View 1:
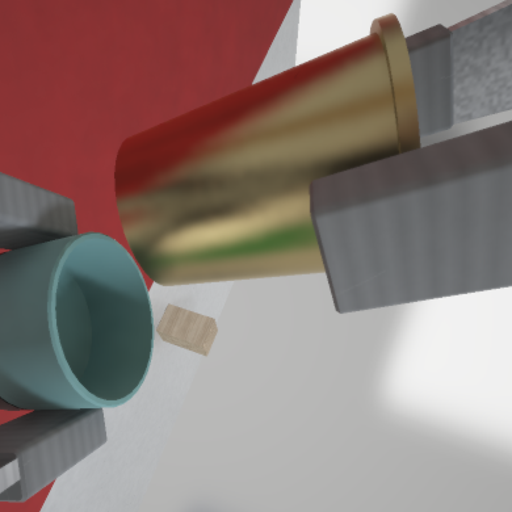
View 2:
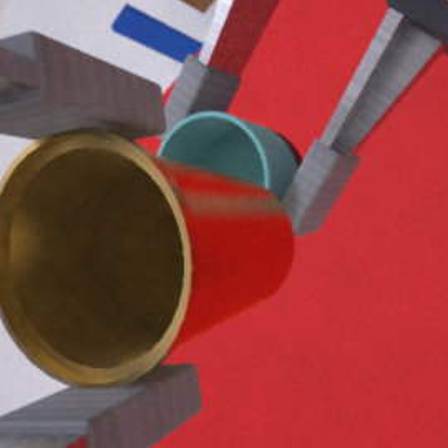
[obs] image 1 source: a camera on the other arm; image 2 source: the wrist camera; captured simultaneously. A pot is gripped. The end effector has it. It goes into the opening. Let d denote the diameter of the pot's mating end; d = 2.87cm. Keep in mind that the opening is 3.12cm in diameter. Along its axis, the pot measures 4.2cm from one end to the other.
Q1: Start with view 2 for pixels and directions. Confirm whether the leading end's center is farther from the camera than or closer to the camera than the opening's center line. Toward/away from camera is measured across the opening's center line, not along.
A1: closer

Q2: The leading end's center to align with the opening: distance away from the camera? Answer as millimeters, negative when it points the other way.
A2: 13.4

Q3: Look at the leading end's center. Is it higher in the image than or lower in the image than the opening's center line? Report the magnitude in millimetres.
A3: lower, 14.6 mm

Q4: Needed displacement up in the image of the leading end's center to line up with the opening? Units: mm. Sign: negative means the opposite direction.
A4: 14.6
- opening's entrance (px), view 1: x=112, y=318
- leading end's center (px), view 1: x=156, y=213
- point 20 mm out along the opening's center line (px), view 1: x=208, y=305
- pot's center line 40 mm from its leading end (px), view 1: x=381, y=159
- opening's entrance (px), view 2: x=208, y=180
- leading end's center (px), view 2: x=234, y=243
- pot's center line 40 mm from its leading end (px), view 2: x=92, y=259
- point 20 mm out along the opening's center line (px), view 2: x=153, y=174
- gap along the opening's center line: 10.1 mm
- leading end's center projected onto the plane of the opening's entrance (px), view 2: x=256, y=241
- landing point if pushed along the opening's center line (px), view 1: x=113, y=224
